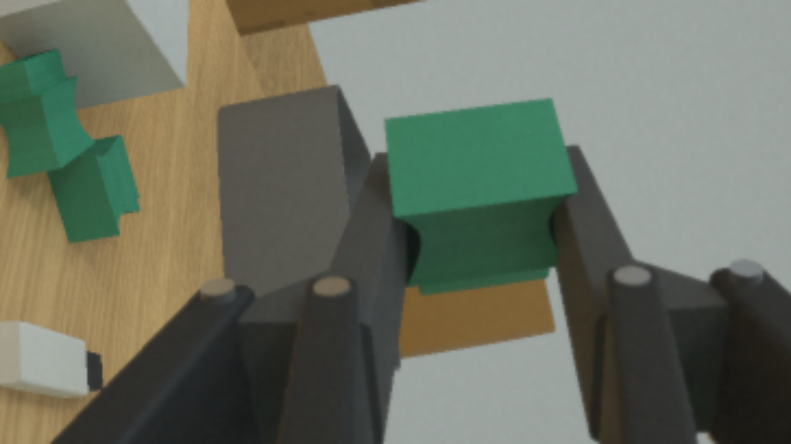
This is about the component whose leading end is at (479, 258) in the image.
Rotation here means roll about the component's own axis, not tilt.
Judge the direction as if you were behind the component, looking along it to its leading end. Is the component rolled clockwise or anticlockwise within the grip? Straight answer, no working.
Anticlockwise
